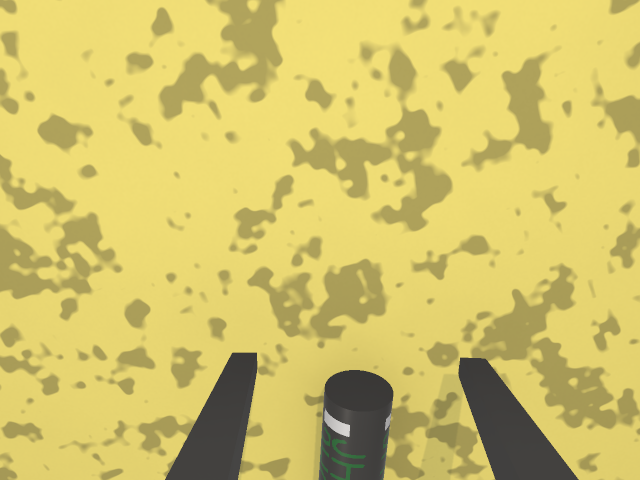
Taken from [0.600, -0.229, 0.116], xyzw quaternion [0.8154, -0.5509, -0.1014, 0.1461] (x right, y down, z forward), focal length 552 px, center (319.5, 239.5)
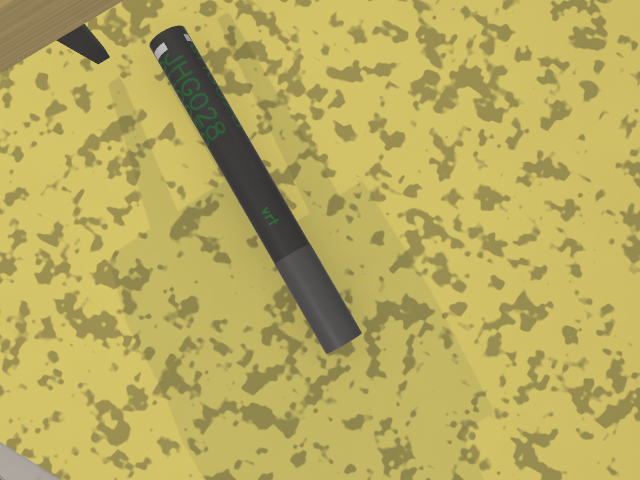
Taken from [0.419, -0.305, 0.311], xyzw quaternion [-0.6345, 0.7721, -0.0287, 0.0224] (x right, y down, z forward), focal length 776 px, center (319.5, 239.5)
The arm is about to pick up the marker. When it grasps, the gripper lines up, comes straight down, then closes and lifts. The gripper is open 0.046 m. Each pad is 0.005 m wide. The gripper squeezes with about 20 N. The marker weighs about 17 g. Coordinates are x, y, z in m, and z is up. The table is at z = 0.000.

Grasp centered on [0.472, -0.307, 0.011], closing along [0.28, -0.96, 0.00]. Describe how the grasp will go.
A finger hits the marker on the way in.
